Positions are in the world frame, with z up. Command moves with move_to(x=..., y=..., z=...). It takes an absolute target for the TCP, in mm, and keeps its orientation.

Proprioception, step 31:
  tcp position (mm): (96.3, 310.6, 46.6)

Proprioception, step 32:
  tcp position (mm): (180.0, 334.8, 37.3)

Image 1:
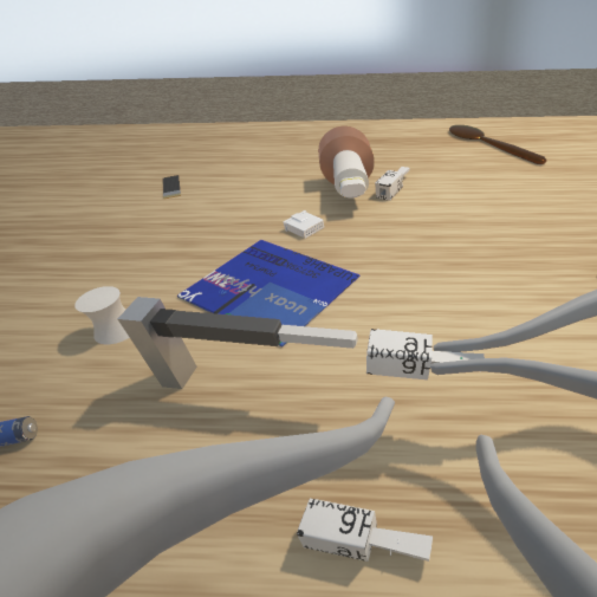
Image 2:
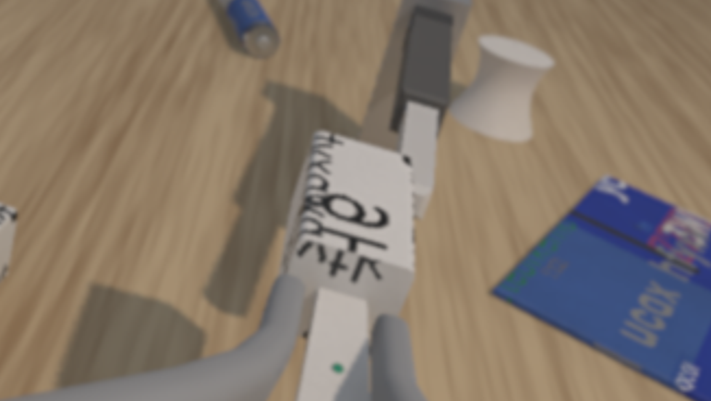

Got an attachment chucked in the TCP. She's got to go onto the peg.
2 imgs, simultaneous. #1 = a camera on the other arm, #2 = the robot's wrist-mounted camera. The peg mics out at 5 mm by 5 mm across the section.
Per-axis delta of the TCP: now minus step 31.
(83.7, 24.2, -9.3)
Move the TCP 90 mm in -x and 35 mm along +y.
move_to(x=90.0, y=369.8, z=37.3)
